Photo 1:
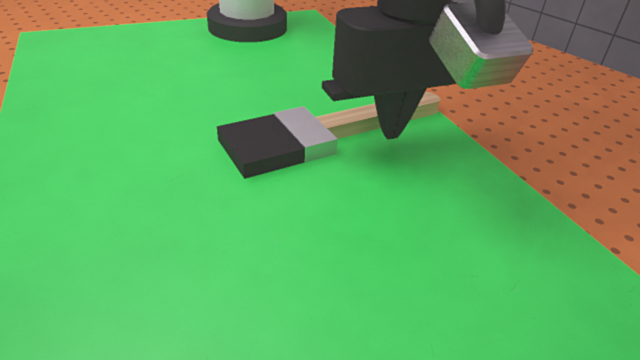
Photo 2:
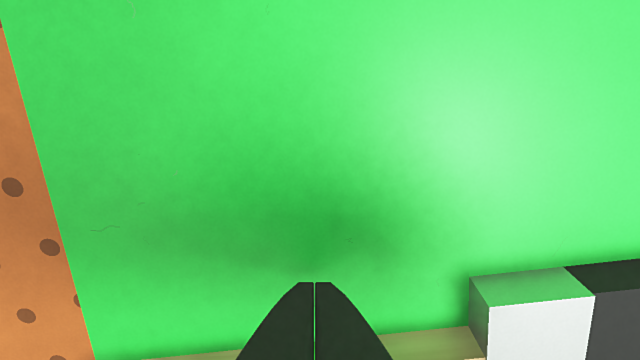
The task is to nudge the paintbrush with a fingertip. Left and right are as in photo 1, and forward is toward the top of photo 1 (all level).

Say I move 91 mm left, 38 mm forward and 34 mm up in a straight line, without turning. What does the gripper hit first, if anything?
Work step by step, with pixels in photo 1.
Path of the gripper's tip: [390, 137] to [272, 68]
Height above the table: 6 mm to 40 mm
Nothing is in the way.
Answer: Nothing
